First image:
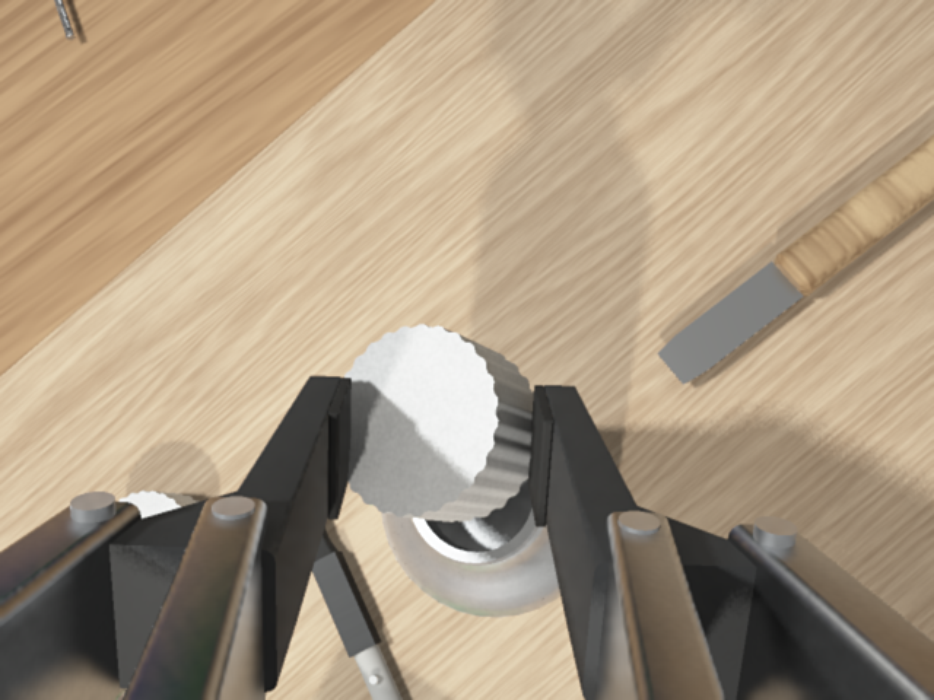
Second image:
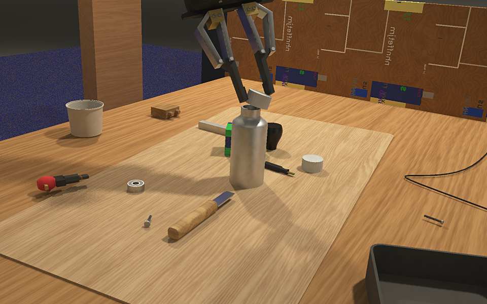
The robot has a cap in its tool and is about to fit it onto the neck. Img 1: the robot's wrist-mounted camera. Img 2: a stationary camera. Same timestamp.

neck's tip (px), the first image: (475, 492)
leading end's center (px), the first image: (459, 432)
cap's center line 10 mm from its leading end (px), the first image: (432, 424)
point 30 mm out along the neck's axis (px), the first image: (444, 483)
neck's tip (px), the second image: (250, 107)
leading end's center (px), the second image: (256, 105)
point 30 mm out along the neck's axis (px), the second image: (252, 84)
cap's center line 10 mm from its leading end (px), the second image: (258, 98)
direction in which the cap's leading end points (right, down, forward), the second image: [-0.35, 0.91, 0.23]
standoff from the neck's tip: 5.1 mm
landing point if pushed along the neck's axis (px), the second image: (255, 109)
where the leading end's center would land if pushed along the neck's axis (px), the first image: (464, 435)
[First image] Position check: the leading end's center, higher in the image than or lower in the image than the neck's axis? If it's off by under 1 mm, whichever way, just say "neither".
higher
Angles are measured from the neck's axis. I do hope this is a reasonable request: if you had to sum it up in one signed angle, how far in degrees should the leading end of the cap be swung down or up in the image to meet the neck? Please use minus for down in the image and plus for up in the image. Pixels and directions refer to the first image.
+1.7°
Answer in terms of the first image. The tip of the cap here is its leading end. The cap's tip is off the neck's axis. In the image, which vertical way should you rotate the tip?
Up
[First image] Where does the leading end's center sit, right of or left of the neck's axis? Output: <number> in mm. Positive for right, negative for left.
-2.0
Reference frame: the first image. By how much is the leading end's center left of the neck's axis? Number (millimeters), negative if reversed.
2.0
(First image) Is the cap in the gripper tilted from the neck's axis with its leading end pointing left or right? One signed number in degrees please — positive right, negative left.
18.1
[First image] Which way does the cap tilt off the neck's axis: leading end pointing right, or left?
right
